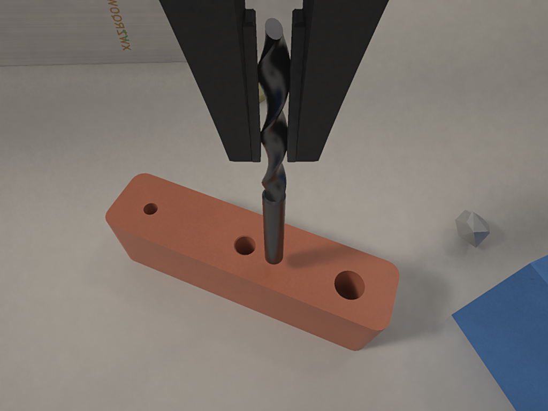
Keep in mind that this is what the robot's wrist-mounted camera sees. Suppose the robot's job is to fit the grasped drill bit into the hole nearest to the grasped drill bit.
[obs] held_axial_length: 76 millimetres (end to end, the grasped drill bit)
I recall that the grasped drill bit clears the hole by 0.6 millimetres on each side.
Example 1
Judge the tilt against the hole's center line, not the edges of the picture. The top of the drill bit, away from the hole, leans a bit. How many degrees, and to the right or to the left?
3° to the left
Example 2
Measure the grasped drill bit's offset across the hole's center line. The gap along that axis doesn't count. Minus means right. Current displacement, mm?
-9.6 mm
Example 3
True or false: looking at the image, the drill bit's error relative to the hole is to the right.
True
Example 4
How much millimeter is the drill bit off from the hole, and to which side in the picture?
9.6 mm to the right
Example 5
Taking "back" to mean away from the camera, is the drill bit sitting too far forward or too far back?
too far forward
